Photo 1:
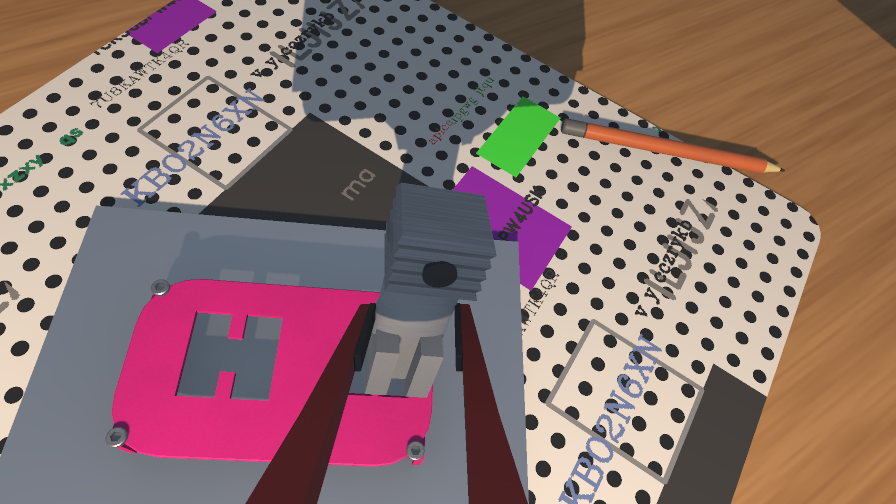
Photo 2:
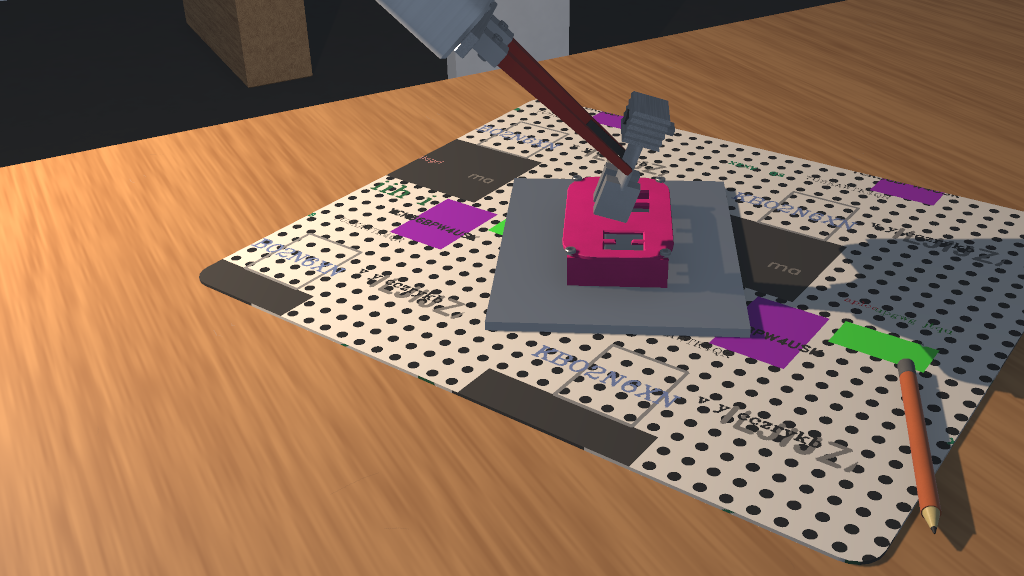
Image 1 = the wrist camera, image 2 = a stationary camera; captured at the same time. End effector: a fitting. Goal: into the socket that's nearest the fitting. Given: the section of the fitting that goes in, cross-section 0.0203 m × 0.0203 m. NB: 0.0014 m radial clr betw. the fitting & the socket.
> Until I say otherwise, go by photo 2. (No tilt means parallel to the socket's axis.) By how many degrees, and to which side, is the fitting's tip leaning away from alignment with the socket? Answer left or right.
18 degrees, left
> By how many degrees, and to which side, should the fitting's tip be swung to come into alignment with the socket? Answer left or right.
18 degrees, right
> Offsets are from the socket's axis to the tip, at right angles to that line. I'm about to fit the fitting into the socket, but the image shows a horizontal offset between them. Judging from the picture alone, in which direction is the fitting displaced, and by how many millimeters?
Left, 8.9 mm.
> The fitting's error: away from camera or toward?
Toward the camera.
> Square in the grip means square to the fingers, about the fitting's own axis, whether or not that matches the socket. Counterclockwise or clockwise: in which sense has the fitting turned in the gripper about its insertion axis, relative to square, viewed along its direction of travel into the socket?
Counterclockwise
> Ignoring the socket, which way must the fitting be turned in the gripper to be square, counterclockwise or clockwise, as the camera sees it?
It must be turned clockwise in the gripper.
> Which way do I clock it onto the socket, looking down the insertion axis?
Clockwise
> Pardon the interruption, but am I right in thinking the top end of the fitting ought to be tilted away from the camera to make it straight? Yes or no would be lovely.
Yes
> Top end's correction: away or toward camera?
away
